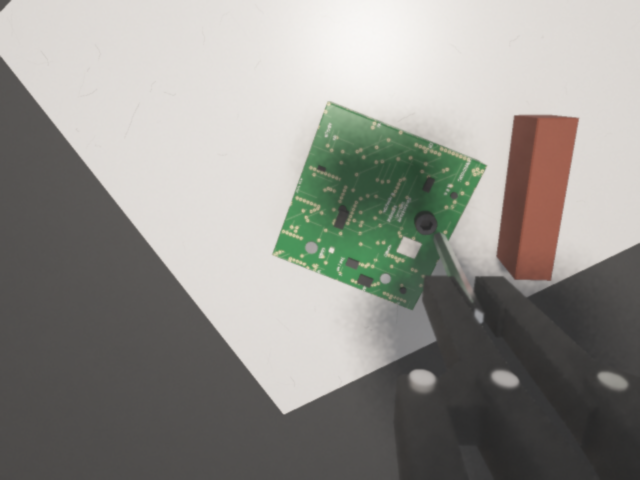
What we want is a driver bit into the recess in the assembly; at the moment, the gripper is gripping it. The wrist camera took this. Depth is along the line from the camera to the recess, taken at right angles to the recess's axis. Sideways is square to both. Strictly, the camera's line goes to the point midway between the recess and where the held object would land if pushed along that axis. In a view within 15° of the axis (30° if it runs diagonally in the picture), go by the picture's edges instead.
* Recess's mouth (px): [426, 225]
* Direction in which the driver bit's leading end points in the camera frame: [0.14, -0.28, 0.95]
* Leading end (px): [439, 237]

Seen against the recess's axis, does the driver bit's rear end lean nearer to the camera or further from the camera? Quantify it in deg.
Nearer, 3°

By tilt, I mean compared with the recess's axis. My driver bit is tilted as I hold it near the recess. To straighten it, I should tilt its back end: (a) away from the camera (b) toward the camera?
a

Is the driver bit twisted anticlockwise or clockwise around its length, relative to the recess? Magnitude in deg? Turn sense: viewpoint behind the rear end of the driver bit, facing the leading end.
Anticlockwise, 20°

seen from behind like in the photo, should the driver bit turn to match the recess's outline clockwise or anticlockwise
clockwise
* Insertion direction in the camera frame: [0.11, -0.32, 0.94]

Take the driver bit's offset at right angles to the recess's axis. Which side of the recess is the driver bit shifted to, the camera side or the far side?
The far side, 5.4 mm.

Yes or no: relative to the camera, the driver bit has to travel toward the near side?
Yes
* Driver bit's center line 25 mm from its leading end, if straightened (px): [448, 257]
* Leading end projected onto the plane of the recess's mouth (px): [436, 232]
